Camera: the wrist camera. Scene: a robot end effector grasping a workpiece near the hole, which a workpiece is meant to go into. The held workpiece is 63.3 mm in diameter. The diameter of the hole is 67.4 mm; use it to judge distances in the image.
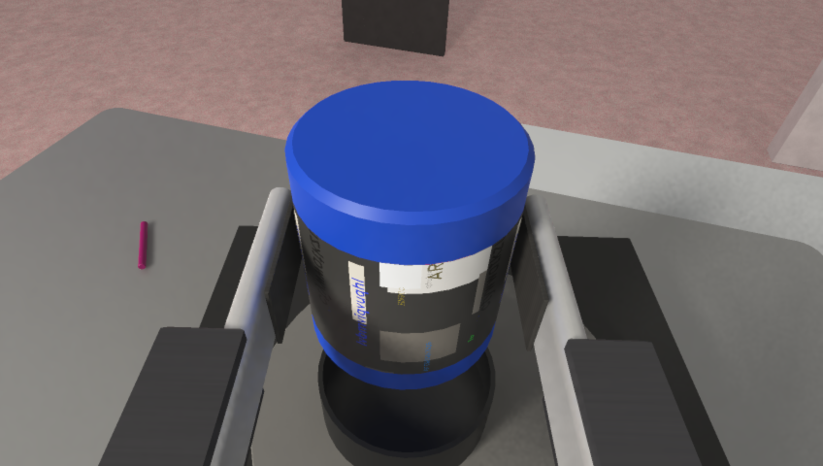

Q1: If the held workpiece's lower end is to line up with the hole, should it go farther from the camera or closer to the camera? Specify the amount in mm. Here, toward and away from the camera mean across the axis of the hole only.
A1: 0.5 mm closer
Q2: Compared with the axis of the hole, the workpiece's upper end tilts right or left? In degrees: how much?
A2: 0.0°
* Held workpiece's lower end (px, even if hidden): (403, 310)
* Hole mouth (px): (406, 367)
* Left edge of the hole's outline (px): (323, 363)
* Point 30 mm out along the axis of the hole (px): (409, 323)
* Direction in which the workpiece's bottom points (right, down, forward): [-0.02, 0.73, 0.68]
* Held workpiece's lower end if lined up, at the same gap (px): (409, 311)
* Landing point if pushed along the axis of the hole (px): (401, 366)
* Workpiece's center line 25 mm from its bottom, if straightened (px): (405, 261)
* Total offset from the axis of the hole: 2.1 mm
